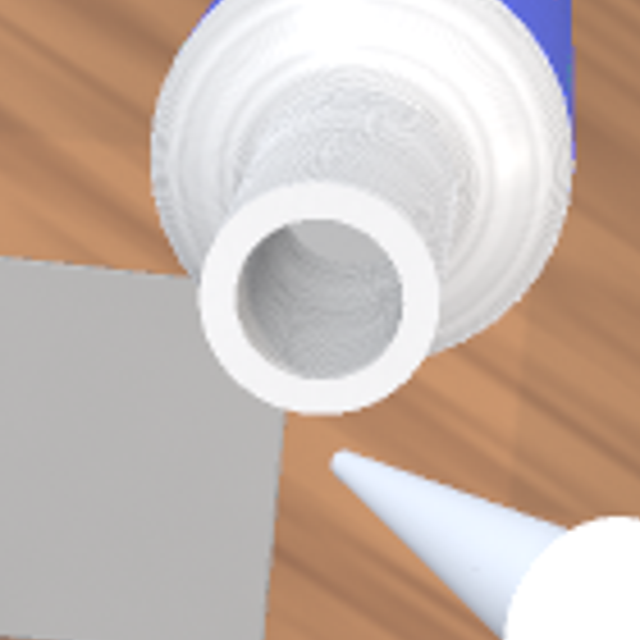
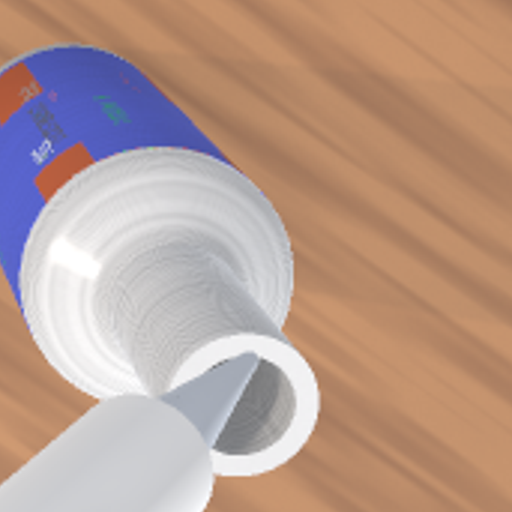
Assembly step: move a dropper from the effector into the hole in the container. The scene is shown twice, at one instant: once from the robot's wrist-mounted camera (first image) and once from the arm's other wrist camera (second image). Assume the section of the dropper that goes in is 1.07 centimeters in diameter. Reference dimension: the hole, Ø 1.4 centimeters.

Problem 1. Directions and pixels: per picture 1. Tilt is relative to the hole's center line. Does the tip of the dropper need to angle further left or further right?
Further right

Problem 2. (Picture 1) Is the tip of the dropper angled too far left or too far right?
Too far left

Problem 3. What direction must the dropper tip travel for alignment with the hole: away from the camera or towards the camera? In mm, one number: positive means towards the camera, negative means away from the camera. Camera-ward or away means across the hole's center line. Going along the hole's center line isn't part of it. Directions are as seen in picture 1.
9.5

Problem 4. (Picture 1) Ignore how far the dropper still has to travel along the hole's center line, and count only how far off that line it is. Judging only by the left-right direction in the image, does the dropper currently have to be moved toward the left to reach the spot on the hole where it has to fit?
Yes

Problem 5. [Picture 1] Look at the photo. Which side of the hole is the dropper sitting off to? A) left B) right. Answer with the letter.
B

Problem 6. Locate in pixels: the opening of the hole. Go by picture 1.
(319, 300)

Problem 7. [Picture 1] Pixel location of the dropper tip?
(342, 463)

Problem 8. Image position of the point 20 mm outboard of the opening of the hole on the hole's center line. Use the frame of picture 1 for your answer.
(296, 373)

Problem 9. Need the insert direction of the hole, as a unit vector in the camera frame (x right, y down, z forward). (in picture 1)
[0.00, -0.24, 0.97]

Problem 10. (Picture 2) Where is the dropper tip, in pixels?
(250, 359)

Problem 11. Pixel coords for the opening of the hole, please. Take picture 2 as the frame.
(242, 406)

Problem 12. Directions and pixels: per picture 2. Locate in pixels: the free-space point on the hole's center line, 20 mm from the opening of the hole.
(287, 471)

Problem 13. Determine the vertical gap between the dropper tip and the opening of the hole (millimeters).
10.5

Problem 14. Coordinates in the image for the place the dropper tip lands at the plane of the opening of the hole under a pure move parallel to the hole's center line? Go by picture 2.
(227, 329)

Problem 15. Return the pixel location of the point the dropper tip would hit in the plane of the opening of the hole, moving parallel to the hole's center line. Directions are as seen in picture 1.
(352, 421)

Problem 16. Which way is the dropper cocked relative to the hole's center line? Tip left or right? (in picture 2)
Right

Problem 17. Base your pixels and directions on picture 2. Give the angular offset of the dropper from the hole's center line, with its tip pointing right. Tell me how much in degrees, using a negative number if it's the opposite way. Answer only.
32
